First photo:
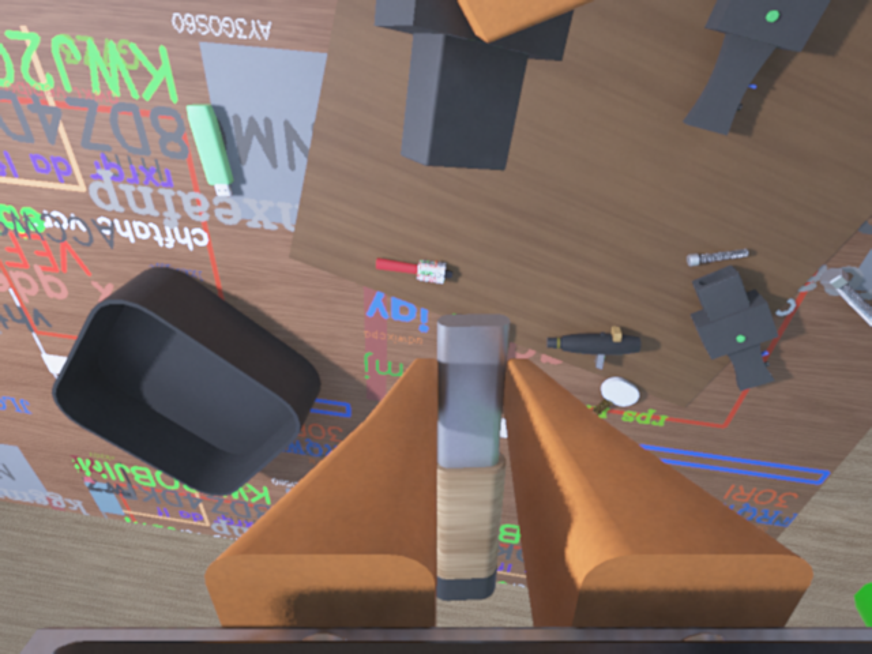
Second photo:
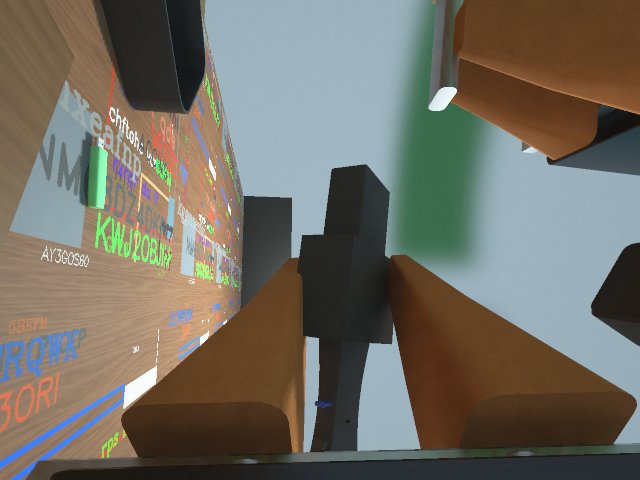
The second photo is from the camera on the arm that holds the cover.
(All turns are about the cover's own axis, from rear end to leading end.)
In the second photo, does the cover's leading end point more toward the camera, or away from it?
away
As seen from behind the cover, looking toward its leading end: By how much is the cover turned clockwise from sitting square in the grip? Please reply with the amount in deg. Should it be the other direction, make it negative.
-28
